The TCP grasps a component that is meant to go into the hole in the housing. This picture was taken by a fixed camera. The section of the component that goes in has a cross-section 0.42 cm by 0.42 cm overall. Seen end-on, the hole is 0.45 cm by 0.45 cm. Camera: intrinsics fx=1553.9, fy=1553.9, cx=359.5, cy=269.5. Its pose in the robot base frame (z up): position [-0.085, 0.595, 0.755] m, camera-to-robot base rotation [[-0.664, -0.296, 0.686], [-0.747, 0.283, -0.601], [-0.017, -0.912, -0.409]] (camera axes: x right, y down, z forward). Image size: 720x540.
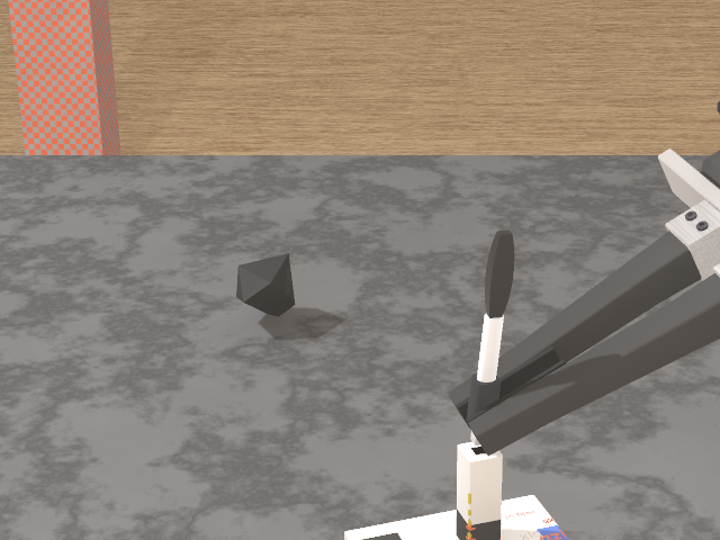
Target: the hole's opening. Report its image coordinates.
(479, 450)
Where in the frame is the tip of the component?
(478, 441)
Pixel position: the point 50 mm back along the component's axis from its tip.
(494, 311)
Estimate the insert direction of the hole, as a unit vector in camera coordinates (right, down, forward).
[0.02, 0.91, 0.41]
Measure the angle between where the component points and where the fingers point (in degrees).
59 deg
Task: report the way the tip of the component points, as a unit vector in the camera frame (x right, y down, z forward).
[-0.07, 0.88, 0.47]
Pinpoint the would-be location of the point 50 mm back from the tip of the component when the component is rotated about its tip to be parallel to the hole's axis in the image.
(480, 306)
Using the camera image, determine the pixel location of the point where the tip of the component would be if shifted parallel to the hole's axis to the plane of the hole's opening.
(478, 450)
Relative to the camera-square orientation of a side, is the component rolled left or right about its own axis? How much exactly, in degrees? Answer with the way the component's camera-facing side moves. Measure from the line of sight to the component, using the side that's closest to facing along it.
Hard to tell from this view: probably between 3 deg right and 44 deg right. I'd look again from closer, or from another side.
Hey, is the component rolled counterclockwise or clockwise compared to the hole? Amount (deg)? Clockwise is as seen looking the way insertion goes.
Can't tell exactly from this view: somewhere between 10 deg clockwise and 31 deg counterclockwise. A closer look or another angle would help.
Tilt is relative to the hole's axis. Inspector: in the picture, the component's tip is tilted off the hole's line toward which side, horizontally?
Left
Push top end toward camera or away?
away
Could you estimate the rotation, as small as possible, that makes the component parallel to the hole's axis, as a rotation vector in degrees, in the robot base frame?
[-1, 6, 0]
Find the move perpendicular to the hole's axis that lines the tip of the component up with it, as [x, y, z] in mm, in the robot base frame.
[-0.4, -0.3, 0.0]
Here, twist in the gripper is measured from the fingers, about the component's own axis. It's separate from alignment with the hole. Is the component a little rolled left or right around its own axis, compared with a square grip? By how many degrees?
Can't tell exactly from this view: somewhere between 36 deg left and 5 deg right. I'd look again from closer, or from another side.
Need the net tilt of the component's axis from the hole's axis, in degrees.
6 deg
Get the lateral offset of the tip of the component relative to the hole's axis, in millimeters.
0.5 mm
